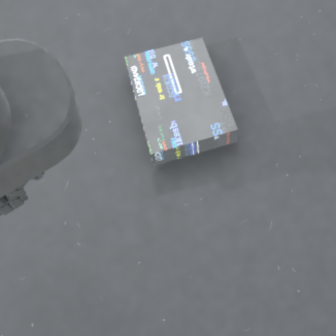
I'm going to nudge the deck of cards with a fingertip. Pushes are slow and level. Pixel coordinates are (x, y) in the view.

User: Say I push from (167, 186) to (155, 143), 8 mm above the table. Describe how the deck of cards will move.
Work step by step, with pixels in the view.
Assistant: In the view, it goes mostly up.
The center of mass is at (179, 98).
The push's line passes left of the center of mass.
Pushing up, left of the center of mass, turns it clockwise.
Answer: It slides, and turns clockwise by about 10° (seen from above).
